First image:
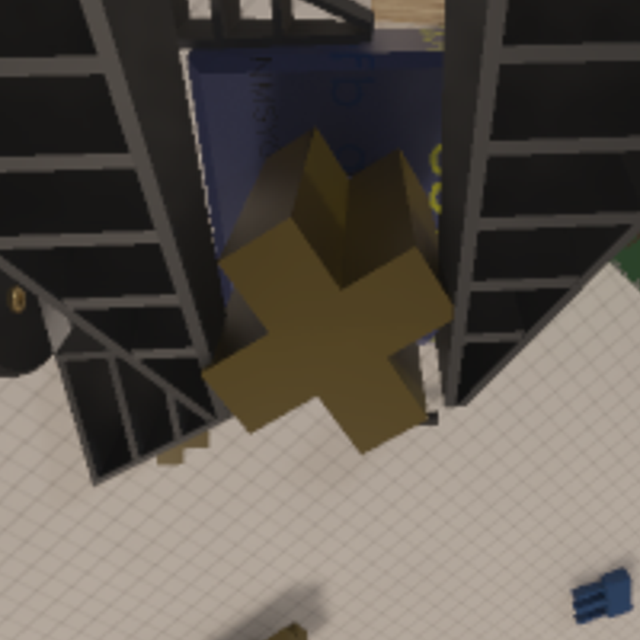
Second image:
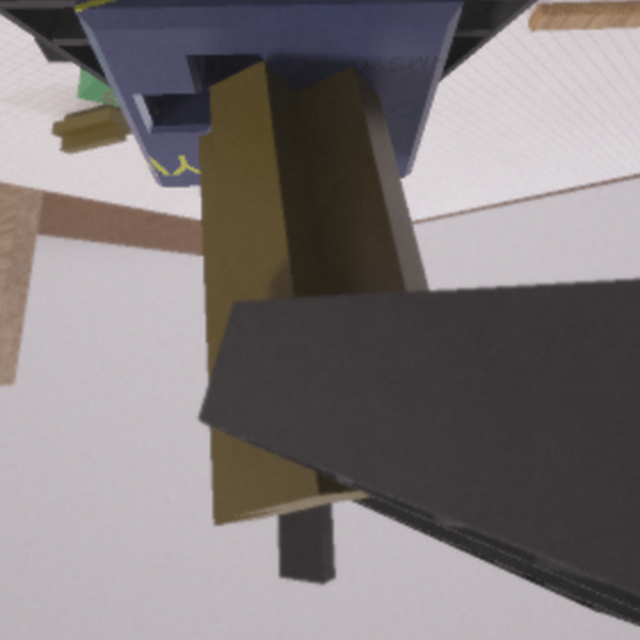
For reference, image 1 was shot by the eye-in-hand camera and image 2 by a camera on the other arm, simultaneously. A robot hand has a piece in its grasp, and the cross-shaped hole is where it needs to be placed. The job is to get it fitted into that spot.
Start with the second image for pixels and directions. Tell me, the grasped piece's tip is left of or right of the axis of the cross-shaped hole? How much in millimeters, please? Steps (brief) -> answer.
Leading end at [288, 116], cross-shaped hole at [237, 112]
Gap along the axis ≈ 2.1 mm
Pushed straight in, it lands at [288, 106]
Its miss has a component of 50.9 px right
Scale that way ≈ 5.63 px/mm
Offset = 50.9 / 5.63 = 9.0 mm
So: right, 9.0 mm

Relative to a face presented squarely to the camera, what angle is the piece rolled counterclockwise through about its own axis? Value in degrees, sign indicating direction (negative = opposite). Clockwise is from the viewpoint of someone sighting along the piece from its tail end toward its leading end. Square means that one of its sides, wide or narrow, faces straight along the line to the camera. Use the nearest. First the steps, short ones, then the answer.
Across its leading end, its midline runs from [216, 148] to [366, 81]
Square to the camera, that would run from [199, 129] to [374, 103]
So it's rolled about 27° counterclockwise
So: 27

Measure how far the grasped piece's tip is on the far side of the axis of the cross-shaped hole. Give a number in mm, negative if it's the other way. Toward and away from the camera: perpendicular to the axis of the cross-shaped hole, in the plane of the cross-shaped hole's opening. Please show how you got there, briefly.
The second image: leading end at [288, 116], cross-shaped hole at [237, 112]
The first image: leading end at [340, 218], cross-shaped hole at [350, 259]
Let g be the gap along the axis, d the offset away from the second image's camera, and s the offset to the right in the second image
s ≈ 9.0 mm
In the second image it looks 0.4 mm out along the axis: 0.84 g + 0.54 d - 0.03 s = 0.4
In the first image it looks -1.5 mm across the axis (right is positive): 1.0 d + 0.07 s = -1.5
Solving: g = 2.2 mm, d = -2.1 mm
So: -2.1

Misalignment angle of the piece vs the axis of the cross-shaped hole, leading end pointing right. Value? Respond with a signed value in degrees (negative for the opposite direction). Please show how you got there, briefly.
Leading end at [288, 116]
50 mm back along its center line: [335, 436]
If it were straight, that would be at [294, 443]
The difference has a component of 39.6 px right
At about 7.75 px/mm, that's 39.6 / 7.75 = 5.1 mm
Its tail end leans asin(5.1 / 50) = 6° that way, so its leading end points left
So: -6

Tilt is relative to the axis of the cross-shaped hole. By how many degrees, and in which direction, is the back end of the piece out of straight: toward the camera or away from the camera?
2°, toward the camera

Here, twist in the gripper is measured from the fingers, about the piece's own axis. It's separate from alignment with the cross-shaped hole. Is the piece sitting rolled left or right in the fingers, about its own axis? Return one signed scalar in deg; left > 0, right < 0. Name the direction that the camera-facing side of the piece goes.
30

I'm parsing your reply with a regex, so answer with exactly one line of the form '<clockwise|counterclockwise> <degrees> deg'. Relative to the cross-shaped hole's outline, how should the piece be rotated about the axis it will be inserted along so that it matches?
clockwise 30 deg

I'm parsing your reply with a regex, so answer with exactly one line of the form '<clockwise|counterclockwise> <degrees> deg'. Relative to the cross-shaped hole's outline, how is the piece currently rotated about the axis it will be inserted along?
counterclockwise 30 deg

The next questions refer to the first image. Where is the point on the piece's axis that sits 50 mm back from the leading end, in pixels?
[330, 324]

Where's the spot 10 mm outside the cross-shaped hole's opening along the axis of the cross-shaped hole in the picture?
[352, 282]

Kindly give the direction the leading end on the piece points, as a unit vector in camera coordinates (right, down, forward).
[-0.06, -0.48, 0.88]

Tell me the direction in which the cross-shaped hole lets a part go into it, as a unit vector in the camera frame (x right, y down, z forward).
[-0.09, -0.57, 0.82]

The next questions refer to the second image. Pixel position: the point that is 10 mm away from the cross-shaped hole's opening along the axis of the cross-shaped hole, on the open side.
[235, 161]

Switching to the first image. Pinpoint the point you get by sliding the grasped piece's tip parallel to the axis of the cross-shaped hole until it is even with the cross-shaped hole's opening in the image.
[340, 213]
